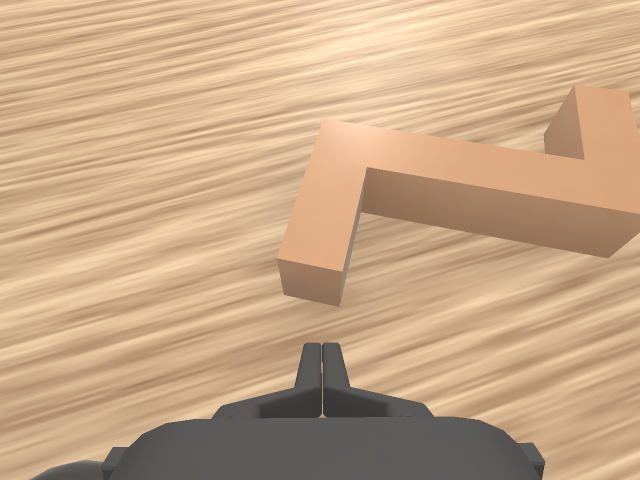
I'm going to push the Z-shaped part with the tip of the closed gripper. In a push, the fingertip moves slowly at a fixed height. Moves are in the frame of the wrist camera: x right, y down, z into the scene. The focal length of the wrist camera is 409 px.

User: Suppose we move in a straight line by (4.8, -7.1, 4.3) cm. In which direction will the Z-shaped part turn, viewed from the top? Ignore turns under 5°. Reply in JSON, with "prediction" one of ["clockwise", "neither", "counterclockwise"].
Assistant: {"prediction": "clockwise"}
